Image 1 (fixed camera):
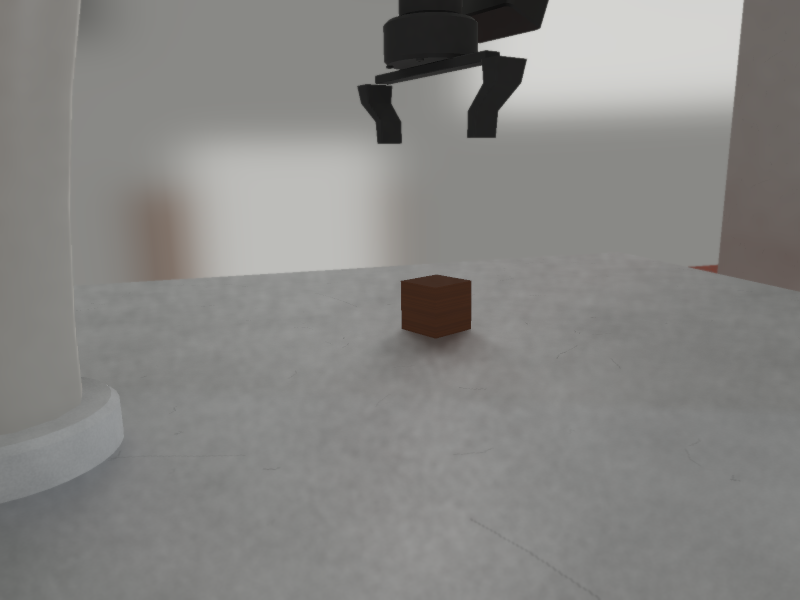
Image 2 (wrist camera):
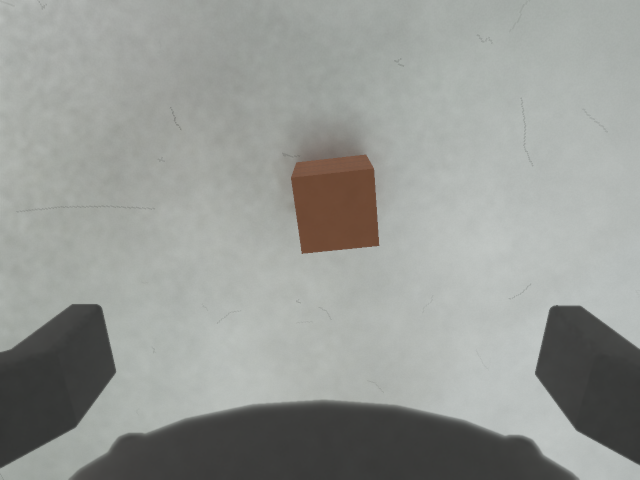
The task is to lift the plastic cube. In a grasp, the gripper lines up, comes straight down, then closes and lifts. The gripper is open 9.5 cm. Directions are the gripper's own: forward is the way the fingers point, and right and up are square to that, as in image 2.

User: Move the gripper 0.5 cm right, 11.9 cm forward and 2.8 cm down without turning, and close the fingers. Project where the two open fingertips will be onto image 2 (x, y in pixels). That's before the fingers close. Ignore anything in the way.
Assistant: [241, 249] and [425, 250]

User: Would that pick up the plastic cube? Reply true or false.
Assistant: false
